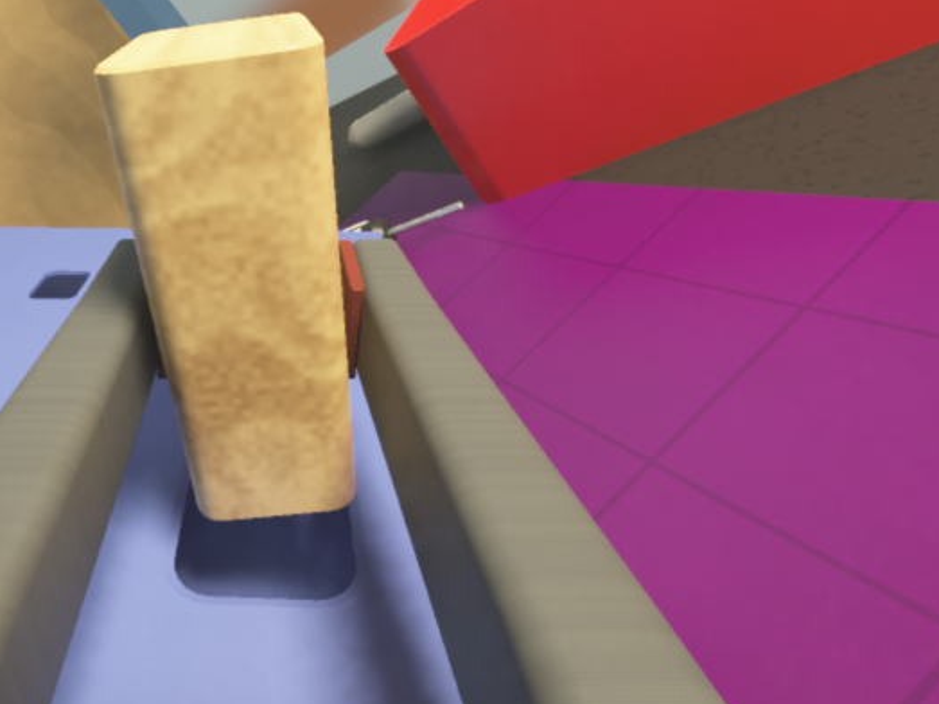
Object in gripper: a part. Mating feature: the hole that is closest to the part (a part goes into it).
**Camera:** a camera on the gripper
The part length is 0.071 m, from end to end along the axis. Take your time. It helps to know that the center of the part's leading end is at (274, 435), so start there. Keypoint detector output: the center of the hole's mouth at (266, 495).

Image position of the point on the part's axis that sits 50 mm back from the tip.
(236, 183)
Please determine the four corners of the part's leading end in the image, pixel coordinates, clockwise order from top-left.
(212, 381), (331, 369), (356, 507), (199, 522)
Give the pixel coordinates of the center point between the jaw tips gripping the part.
(256, 283)
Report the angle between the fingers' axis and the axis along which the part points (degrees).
93 deg
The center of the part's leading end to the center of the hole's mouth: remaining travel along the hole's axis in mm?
14.0 mm
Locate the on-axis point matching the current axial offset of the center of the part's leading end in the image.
(267, 439)
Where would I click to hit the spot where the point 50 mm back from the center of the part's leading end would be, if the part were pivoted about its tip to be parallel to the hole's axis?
(276, 176)
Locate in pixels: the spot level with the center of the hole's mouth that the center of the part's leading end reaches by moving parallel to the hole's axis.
(273, 491)
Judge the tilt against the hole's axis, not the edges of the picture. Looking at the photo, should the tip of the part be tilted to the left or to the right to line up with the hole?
To the left.
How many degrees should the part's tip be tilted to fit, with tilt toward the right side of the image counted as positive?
-7°
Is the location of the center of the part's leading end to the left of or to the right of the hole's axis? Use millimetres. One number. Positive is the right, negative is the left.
1.3
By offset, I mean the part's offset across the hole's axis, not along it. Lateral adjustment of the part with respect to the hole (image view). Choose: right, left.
Left
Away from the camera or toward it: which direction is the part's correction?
Toward the camera.
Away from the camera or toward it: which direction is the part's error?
Away from the camera.
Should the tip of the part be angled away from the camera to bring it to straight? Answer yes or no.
no
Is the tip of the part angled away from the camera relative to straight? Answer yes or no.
yes
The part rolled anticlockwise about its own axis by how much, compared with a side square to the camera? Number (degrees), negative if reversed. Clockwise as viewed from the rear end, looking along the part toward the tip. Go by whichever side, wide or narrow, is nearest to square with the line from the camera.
-4
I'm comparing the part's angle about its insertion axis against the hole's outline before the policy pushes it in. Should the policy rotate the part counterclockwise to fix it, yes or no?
No.
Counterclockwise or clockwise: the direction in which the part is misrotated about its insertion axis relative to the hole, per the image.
counterclockwise
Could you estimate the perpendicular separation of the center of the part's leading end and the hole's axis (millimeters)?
1.7 mm
